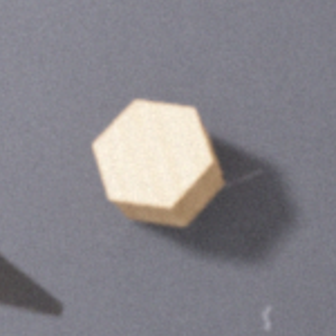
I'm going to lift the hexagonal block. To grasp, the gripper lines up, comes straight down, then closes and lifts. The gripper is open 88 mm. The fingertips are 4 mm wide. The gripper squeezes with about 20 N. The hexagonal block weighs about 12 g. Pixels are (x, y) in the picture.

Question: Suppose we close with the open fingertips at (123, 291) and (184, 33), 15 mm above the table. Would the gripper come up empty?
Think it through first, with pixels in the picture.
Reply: Way in: clear.
The fingers overlap it by 7 mm from their tips.
Width at the pads: 32 mm
Once gripped, the pads press on it head-on.
Weight: about 12 g
Center of mass: (160, 164), 1 mm horizontally from the middle of where it's gripped
The pads can hold that.
Answer: No
